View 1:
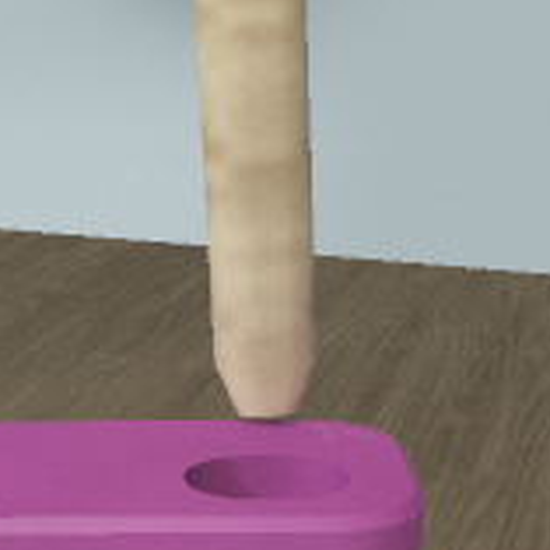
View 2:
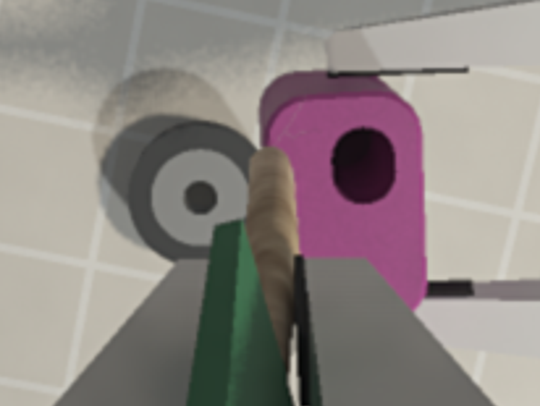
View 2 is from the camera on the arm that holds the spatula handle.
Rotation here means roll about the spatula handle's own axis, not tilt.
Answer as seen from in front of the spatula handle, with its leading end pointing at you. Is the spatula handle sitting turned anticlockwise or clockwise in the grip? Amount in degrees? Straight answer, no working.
15 degrees clockwise

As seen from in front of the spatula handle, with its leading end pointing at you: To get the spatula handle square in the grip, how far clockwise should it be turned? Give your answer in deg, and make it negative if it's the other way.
-15

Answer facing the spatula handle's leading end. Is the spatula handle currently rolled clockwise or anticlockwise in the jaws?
clockwise
